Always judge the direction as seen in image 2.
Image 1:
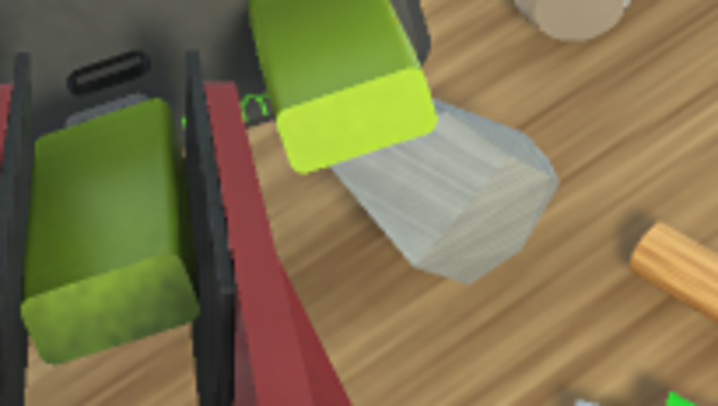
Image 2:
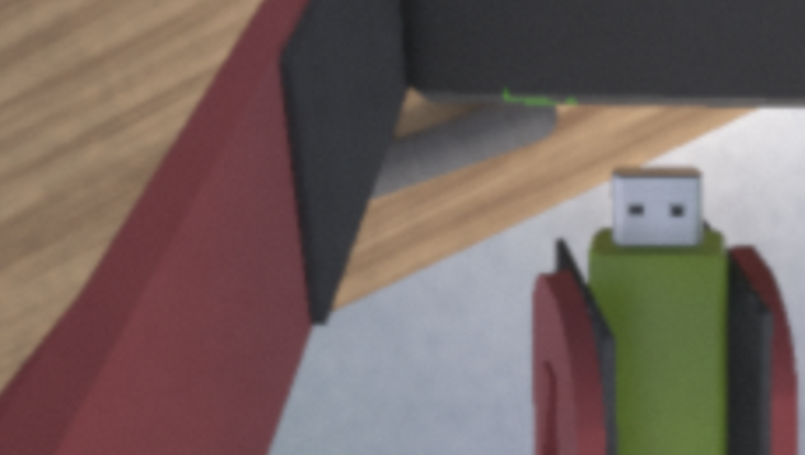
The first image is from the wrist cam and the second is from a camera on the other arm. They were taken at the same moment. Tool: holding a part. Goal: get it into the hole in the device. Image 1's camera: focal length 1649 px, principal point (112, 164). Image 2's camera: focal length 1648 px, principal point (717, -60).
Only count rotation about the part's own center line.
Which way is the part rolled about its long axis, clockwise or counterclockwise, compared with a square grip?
Clockwise
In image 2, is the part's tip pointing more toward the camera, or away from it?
Toward
